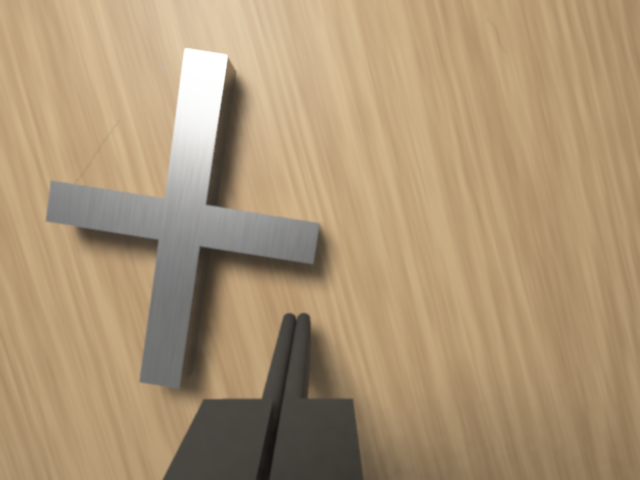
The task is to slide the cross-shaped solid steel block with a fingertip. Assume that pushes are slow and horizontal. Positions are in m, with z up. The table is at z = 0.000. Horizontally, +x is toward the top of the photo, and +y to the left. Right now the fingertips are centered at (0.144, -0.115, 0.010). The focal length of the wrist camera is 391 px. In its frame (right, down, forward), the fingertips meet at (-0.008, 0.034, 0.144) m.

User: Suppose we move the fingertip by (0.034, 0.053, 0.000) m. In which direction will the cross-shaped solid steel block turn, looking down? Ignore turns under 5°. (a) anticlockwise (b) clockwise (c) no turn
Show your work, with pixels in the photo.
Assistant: The push goes from (297, 333) to (152, 242).
In the photo, it goes mostly left.
The center of mass is at (189, 222).
The push's line passes below the center of mass.
Pushing left, below the center of mass, turns it clockwise.
Answer: b

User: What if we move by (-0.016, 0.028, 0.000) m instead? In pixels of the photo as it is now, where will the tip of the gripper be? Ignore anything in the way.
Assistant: (221, 376)
